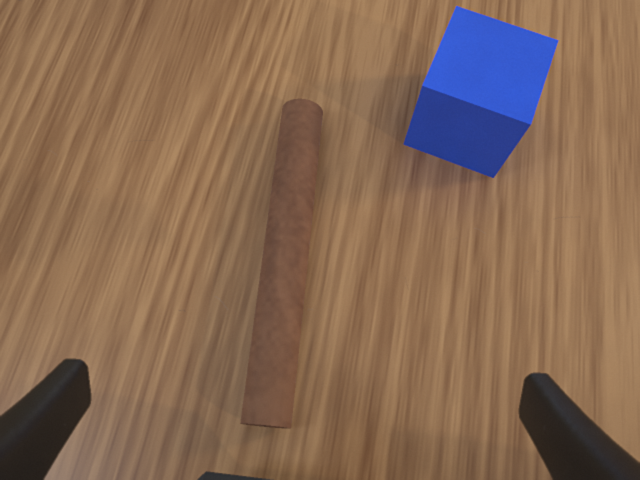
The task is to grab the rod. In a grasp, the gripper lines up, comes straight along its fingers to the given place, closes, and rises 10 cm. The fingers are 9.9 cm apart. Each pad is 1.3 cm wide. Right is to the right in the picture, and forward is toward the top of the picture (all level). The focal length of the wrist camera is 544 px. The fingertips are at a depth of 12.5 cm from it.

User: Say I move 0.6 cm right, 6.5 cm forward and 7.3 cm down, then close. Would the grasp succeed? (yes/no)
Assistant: yes

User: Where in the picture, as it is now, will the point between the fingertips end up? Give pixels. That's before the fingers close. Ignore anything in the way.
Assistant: (322, 239)

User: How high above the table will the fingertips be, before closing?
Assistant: 1.0 cm

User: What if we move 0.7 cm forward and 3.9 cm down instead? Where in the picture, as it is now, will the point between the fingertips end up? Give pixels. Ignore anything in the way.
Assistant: (306, 379)

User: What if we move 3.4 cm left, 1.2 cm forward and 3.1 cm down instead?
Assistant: (190, 357)
